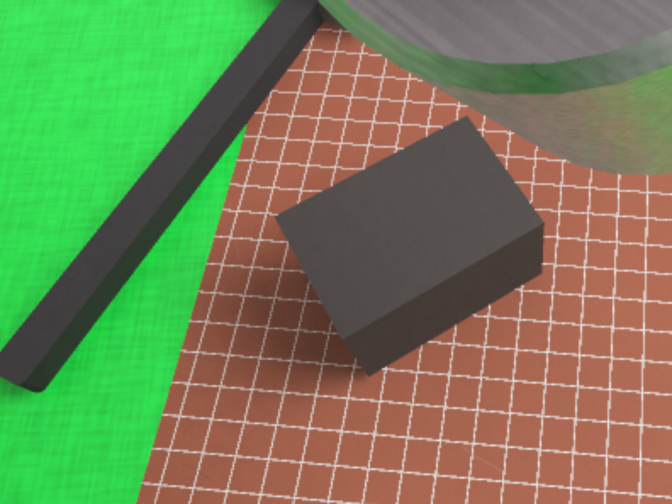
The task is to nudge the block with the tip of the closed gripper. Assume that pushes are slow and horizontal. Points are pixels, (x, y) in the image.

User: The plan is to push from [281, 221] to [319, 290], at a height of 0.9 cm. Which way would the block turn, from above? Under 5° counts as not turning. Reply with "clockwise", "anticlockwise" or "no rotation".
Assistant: anticlockwise
